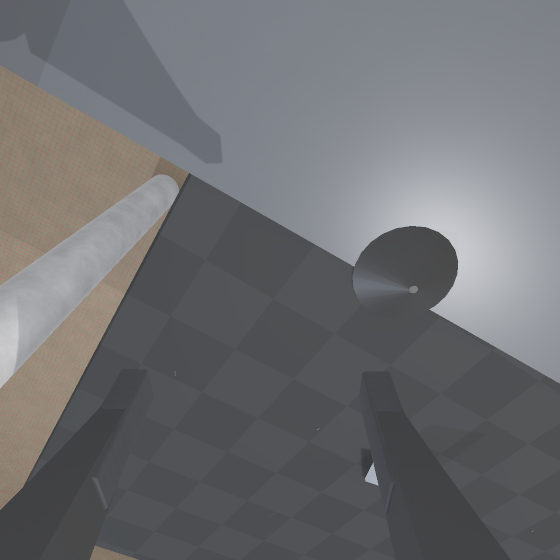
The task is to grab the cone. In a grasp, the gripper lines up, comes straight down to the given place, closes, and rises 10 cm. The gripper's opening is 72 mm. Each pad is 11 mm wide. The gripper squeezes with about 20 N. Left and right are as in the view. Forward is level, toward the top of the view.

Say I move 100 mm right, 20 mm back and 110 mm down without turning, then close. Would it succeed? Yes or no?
No
